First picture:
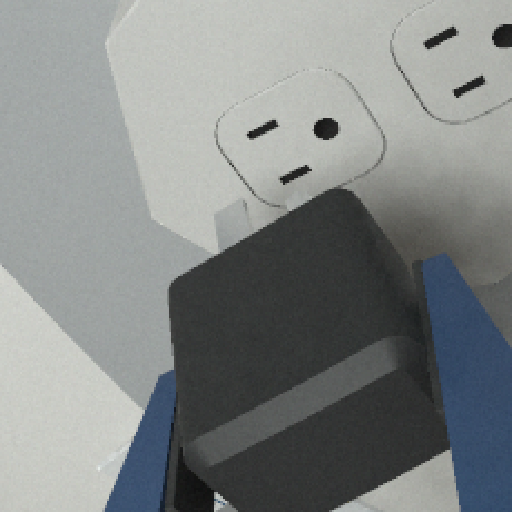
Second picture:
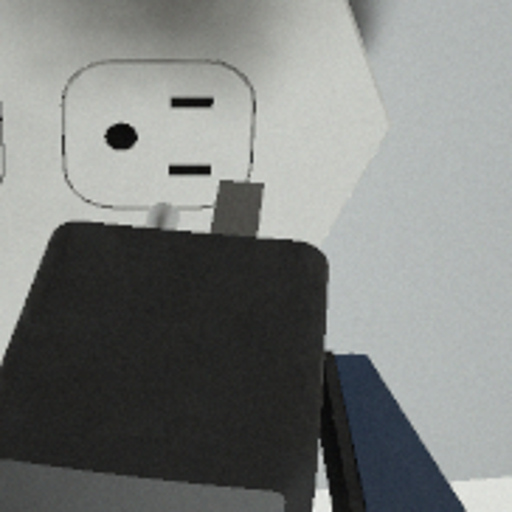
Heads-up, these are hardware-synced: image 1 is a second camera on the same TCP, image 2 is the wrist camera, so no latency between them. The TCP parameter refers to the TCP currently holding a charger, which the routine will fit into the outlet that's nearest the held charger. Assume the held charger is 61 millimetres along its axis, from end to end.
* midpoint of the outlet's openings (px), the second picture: x=158, y=137
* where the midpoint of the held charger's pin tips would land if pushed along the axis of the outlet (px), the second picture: x=197, y=140
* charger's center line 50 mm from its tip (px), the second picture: x=152, y=464
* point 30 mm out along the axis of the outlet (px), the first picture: x=303, y=234

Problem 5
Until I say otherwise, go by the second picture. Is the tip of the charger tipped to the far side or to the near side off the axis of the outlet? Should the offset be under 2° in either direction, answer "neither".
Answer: neither

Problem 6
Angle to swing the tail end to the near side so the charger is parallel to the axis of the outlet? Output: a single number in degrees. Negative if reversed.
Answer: -1
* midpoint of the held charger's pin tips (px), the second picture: x=204, y=218
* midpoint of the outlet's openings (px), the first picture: x=301, y=141
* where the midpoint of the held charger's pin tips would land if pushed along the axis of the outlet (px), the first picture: x=272, y=152
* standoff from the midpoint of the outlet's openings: 21.5 mm
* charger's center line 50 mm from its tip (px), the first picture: x=321, y=403
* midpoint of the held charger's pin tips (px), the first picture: x=271, y=217

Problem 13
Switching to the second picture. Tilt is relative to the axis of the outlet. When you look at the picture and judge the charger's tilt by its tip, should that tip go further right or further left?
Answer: The tip should go further left.
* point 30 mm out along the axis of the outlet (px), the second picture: x=162, y=250
